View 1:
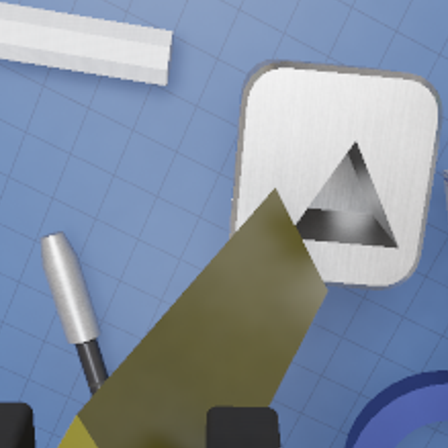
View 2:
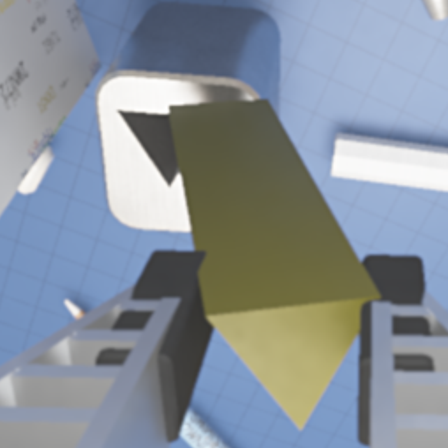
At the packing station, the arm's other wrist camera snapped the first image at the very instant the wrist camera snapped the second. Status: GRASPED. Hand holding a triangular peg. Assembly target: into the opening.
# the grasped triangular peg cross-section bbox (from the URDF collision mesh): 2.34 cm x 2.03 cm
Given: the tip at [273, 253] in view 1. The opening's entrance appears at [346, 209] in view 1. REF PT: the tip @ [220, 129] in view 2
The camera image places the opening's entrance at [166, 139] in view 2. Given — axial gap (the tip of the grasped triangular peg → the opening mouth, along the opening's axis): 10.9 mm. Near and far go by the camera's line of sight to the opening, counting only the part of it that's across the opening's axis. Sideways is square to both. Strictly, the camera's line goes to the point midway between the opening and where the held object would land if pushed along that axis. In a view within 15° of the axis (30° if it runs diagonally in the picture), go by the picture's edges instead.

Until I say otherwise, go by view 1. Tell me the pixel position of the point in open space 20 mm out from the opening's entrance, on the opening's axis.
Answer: [356, 224]
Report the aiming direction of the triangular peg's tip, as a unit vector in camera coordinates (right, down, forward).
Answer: [0.25, -0.48, 0.84]
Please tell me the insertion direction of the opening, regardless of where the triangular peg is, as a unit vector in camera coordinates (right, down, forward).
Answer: [0.02, -0.39, 0.92]
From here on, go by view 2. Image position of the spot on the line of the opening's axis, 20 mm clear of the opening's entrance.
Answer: [151, 175]
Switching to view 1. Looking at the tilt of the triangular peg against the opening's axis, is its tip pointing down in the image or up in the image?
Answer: up
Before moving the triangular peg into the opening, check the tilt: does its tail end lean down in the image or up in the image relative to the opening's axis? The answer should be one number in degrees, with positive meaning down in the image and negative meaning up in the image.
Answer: 6.7
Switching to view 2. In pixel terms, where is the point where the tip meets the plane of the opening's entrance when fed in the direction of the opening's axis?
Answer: [226, 111]
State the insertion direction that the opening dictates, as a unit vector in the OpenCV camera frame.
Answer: [-0.01, -0.58, 0.81]
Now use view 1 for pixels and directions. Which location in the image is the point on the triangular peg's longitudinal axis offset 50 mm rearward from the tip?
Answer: [208, 344]
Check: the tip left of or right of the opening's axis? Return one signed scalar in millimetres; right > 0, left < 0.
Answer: -15.7
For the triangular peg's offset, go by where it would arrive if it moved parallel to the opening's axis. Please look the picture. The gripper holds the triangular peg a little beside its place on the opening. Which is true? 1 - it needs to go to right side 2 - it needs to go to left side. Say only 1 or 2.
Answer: 1
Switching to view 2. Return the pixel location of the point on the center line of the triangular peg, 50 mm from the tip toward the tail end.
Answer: [246, 205]
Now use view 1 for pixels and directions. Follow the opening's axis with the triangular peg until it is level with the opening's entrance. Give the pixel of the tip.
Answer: [271, 244]
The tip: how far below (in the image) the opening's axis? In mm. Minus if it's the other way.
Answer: 7.2
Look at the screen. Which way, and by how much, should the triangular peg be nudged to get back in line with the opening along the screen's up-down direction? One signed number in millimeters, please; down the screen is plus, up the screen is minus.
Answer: -7.2 mm
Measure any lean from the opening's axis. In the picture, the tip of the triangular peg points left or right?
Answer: right
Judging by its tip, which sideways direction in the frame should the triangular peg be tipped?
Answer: Left
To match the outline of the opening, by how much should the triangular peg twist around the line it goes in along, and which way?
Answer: Clockwise, 3.7°.
